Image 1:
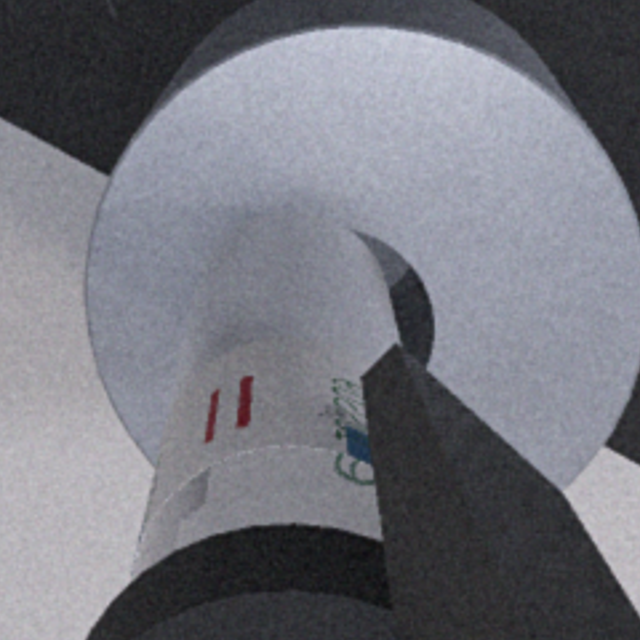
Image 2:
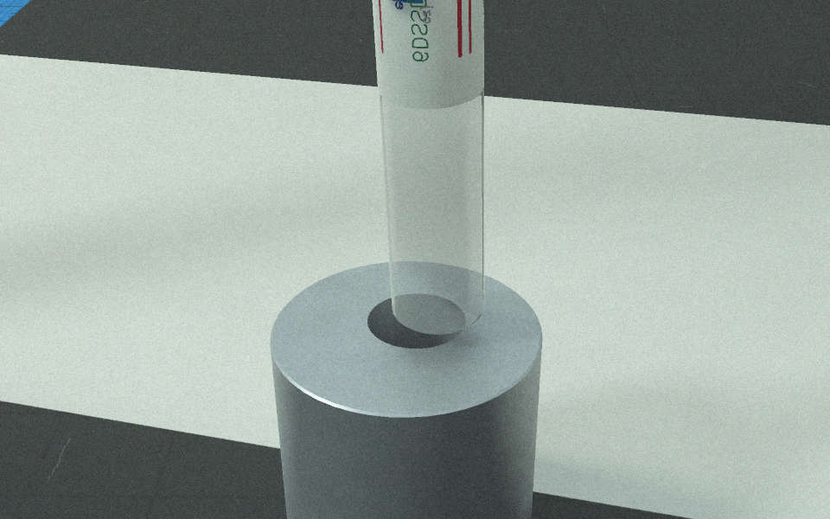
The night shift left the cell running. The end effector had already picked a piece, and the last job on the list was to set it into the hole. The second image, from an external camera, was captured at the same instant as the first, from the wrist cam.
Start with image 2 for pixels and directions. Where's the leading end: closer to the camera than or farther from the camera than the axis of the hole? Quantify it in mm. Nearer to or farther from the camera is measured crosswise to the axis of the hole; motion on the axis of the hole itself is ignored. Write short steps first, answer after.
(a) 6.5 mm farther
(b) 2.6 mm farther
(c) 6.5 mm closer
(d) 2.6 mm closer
Image 2: leading end at [438, 309], hole at [416, 320]
Image 1: leading end at [291, 304], hole at [330, 327]
Let g be the gap along the axis, d the offset away from image 2's camera, and s the offset to the right in image 2
s ≈ 4.7 mm
In image 2 it looks 2.2 mm out along the axis: 0.83 g + 0.56 d - 0.01 s = 2.2
In image 1 it looks -2.1 mm out along the axis: 0.28 g + 0.94 d - 0.19 s = -2.1
Solving: g = 4.5 mm, d = -2.6 mm
Answer: d

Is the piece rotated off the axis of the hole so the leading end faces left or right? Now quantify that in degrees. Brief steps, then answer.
Leading end at [438, 309]
50 mm back along its center line: [431, 93]
If it were straight, that would be at [438, 87]
The difference has a component of 7.6 px left
At about 5.32 px/mm, that's 7.6 / 5.32 = 1.4 mm
Its rear end leans asin(1.4 / 50) = 2° that way, so its leading end points right
Answer: right, 2°

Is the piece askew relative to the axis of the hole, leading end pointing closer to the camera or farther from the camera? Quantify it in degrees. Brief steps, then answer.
If it were straight, the piece would be seen about 57° from end-on
It's seen about 54° from end-on
Its rear end leans 57 - 54 = 3° closer to the camera, so its leading end points farther from the camera
Answer: farther, 3°
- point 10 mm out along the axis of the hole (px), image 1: [328, 356]
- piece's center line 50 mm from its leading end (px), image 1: [292, 461]
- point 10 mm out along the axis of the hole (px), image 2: [416, 280]
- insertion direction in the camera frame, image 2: [0.01, 0.86, 0.51]
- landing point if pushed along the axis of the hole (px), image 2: [438, 326]
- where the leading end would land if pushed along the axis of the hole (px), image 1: [292, 292]
